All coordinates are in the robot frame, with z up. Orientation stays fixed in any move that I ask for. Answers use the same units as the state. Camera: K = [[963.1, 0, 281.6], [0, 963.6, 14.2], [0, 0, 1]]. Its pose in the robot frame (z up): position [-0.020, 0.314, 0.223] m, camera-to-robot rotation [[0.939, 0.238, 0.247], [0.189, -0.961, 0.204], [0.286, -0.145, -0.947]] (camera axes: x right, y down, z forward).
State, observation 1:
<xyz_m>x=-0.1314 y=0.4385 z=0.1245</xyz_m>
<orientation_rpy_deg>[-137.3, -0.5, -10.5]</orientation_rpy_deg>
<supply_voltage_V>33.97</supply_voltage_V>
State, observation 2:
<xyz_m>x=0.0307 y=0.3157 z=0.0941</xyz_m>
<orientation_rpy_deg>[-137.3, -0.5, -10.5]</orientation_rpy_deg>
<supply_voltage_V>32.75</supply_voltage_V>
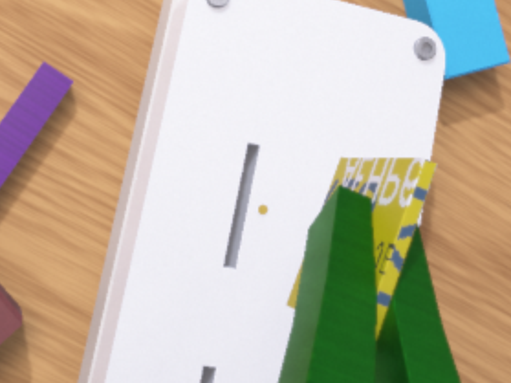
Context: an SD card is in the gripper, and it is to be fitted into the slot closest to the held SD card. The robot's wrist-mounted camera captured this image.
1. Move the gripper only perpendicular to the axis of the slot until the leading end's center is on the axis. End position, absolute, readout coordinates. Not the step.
x=0.0287 y=0.3176 z=0.0941
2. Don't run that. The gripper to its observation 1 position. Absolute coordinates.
x=-0.1314 y=0.4385 z=0.1245
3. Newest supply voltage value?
32.75 V
